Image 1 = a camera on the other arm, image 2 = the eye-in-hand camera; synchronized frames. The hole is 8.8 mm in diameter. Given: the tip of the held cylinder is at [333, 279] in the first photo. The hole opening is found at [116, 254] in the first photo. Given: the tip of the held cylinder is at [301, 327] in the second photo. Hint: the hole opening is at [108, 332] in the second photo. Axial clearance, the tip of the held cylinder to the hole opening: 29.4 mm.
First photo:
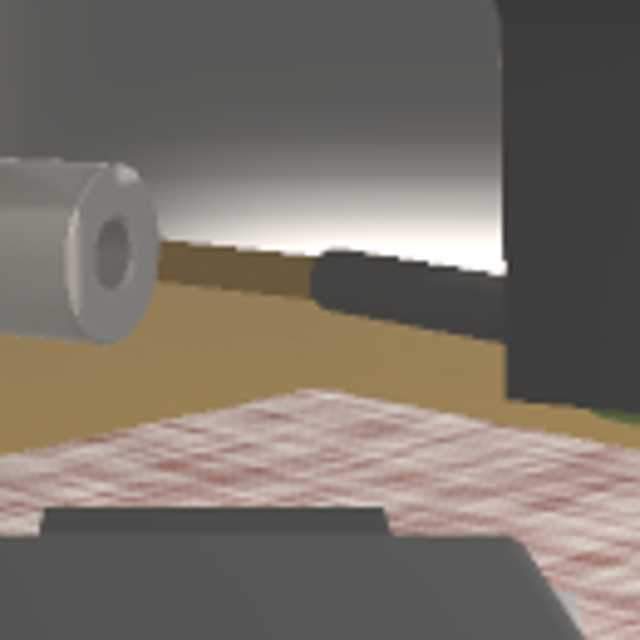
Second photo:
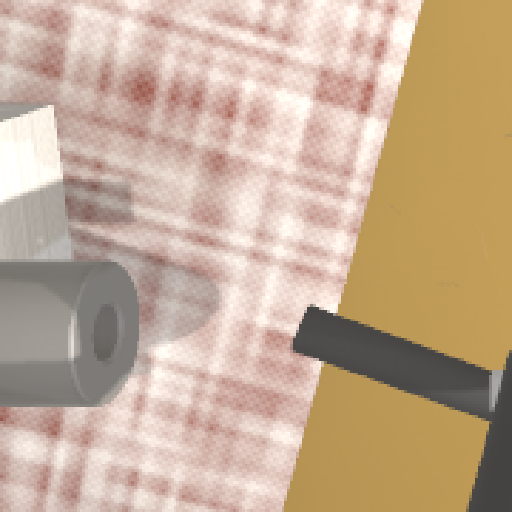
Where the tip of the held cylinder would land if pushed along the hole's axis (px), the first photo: [118, 263]
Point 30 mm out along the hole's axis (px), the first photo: [336, 271]
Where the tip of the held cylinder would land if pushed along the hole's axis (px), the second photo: [111, 327]
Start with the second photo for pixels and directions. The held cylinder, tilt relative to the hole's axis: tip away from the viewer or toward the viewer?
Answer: Toward
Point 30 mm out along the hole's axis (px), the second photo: [303, 332]
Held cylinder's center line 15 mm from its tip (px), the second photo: [391, 360]
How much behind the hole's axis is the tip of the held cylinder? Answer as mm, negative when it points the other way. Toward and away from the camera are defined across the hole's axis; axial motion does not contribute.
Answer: +1
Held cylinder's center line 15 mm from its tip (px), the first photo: [423, 295]
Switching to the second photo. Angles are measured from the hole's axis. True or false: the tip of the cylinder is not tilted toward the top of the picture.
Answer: False
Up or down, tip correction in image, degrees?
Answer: Down 20°
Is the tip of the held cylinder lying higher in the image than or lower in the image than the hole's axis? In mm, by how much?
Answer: Higher, 1 mm
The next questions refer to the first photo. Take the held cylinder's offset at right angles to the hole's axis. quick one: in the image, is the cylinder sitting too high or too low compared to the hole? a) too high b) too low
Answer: b
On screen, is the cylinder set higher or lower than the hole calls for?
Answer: lower
